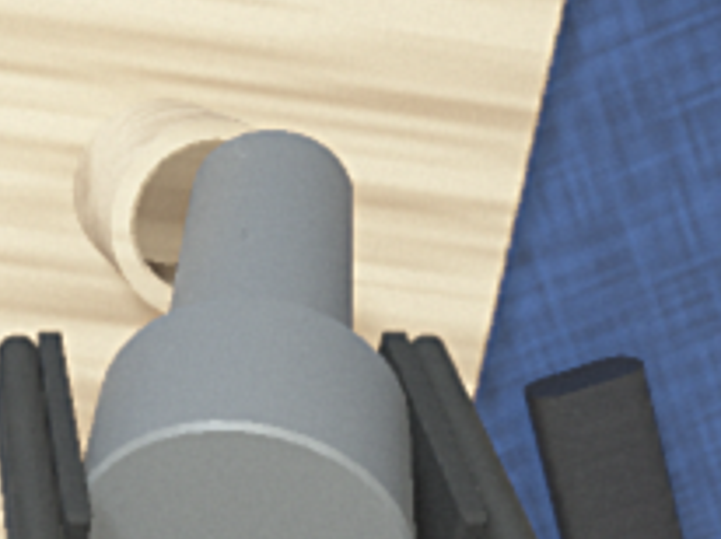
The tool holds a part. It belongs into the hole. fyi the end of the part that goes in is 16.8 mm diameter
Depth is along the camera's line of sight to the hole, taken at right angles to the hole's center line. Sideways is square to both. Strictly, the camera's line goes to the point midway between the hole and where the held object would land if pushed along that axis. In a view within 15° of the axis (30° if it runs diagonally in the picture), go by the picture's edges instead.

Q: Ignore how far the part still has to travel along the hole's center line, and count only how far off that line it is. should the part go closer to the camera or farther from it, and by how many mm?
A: closer to the camera, 2 mm
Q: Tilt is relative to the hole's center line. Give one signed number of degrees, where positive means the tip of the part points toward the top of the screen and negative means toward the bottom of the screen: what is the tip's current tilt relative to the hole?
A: 27
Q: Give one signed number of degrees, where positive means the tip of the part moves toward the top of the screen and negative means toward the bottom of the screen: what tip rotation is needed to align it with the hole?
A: -27
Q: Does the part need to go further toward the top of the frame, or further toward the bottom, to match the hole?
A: Further toward the bottom
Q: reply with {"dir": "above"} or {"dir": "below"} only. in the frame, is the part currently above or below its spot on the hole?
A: {"dir": "above"}
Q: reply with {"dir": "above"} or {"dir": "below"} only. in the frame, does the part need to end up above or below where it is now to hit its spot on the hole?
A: {"dir": "below"}
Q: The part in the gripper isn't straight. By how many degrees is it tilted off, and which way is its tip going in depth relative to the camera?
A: 4°, tip away from the camera
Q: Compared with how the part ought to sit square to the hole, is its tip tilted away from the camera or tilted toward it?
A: Away from the camera
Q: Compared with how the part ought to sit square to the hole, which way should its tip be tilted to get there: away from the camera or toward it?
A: Toward it
